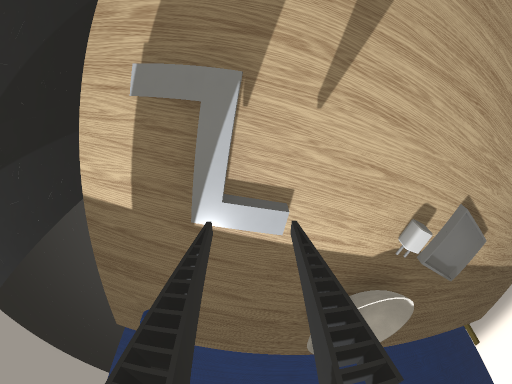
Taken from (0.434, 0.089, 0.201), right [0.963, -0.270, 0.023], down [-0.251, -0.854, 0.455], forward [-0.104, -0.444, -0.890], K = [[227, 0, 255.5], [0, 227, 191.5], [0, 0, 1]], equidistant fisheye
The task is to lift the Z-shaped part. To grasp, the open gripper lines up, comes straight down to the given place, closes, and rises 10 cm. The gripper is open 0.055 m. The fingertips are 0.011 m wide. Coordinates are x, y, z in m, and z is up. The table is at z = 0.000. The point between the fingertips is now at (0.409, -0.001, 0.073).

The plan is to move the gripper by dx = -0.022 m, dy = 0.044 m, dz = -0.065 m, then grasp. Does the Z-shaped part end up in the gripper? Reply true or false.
true

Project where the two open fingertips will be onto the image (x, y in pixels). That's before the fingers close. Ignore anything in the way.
(183, 152) and (244, 150)

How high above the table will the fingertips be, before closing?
0.008 m

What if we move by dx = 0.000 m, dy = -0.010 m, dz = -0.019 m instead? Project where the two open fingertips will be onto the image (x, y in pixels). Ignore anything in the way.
(220, 223) and (289, 223)

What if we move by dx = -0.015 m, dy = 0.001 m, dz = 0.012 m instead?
(189, 241) and (271, 241)

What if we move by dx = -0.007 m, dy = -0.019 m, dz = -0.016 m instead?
(215, 236) and (283, 236)

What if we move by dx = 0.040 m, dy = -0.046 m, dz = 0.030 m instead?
(286, 290) and (359, 282)

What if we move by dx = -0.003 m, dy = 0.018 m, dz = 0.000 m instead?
(198, 207) and (281, 206)

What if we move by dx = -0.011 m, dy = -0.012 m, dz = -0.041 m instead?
(212, 213) and (274, 212)

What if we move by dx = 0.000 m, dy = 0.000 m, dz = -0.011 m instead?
(214, 218) and (288, 218)

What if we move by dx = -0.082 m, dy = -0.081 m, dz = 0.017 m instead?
(166, 318) and (221, 322)
